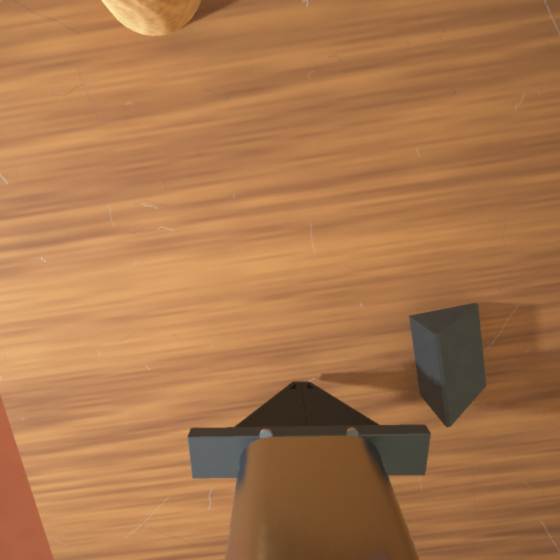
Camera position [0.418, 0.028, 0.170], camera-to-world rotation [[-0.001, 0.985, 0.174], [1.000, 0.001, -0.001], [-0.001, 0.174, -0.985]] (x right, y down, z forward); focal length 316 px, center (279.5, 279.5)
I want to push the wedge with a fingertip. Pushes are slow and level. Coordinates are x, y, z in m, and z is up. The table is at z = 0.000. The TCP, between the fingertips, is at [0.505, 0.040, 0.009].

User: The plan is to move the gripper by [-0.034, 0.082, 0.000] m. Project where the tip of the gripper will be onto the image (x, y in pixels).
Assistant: [454, 326]

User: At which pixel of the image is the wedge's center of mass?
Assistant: [447, 359]

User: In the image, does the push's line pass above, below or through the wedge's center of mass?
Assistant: Above it

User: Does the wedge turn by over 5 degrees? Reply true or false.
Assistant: true
